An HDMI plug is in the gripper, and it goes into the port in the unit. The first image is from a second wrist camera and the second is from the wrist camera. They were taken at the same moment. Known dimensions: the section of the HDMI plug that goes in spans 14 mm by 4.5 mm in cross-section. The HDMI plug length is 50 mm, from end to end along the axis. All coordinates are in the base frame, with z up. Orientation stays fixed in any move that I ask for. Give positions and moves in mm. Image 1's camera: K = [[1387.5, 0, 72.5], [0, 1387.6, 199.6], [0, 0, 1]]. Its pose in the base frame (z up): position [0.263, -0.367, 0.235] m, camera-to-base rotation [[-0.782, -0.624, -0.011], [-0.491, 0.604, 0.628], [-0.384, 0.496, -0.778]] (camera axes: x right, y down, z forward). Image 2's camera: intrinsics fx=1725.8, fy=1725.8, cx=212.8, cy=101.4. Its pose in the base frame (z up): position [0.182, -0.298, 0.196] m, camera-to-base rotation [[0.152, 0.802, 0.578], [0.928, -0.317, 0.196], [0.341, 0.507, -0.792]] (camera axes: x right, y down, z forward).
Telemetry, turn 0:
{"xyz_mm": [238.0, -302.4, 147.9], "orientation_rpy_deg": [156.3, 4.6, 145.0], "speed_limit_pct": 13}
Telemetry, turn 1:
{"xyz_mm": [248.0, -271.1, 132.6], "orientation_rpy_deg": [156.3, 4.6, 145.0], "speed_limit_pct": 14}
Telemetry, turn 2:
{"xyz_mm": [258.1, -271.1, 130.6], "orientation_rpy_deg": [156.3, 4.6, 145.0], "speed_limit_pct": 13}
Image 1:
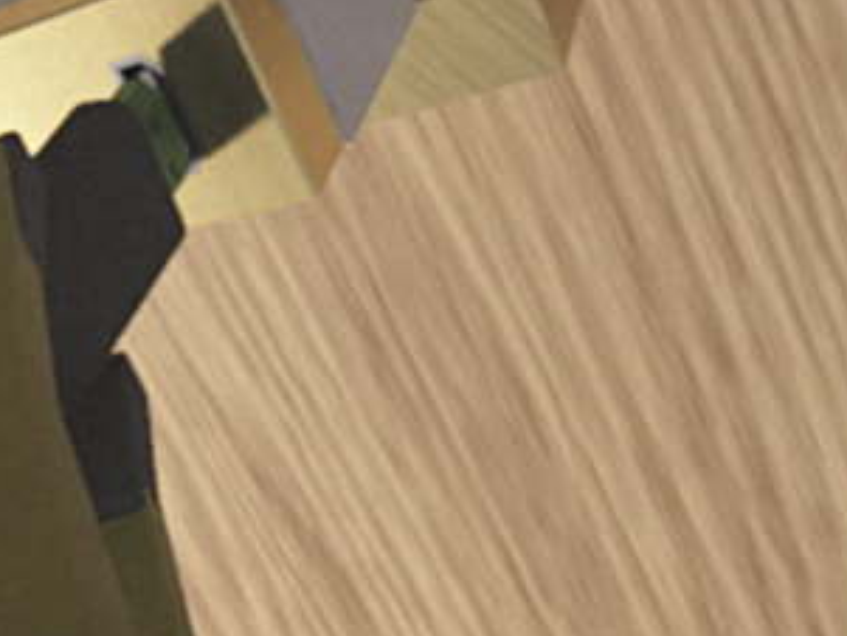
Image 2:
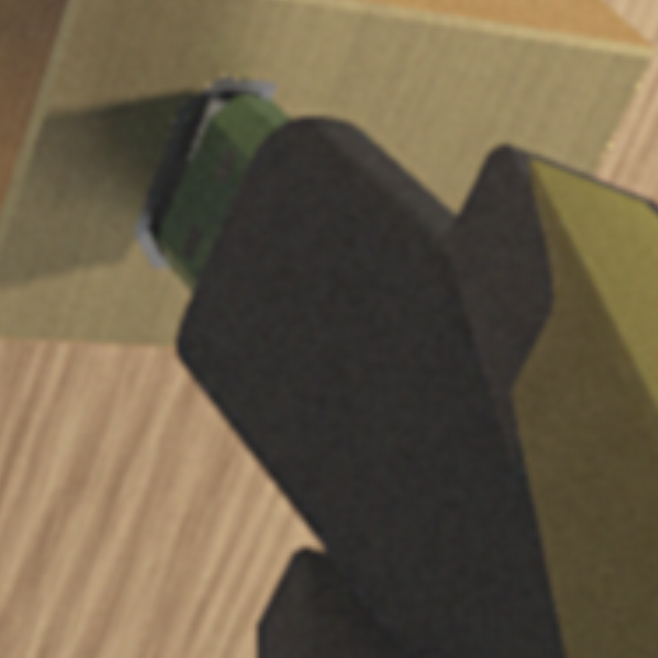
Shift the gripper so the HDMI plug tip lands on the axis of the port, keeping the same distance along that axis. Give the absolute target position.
[259.0, -271.2, 130.6]
